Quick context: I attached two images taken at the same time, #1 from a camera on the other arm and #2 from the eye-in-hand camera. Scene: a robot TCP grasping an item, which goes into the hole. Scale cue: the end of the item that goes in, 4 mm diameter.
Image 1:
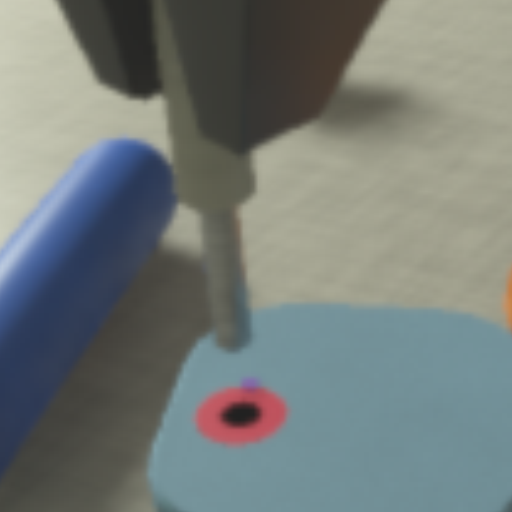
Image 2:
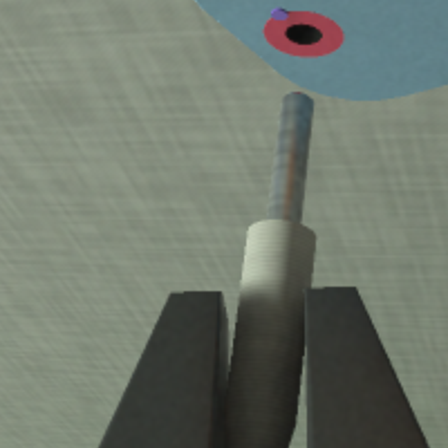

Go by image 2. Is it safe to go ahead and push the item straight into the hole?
Yes. It's lined up and straight, so guide it straight in.
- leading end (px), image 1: [234, 344]
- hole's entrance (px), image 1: [241, 414]
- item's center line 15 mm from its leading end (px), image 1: [219, 218]
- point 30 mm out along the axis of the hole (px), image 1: [212, 166]
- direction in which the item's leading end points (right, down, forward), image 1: [0.05, 0.73, 0.68]
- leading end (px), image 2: [298, 98]
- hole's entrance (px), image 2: [303, 34]
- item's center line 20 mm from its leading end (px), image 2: [280, 251]
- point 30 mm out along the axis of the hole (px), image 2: [279, 257]
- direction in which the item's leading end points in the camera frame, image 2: [0.14, -0.86, 0.49]
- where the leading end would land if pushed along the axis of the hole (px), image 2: [304, 34]
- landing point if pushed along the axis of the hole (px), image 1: [242, 415]
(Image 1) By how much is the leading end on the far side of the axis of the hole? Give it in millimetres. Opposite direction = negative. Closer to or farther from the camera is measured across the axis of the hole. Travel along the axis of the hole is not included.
-0.1
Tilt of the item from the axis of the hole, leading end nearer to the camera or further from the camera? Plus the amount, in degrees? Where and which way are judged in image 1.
0°
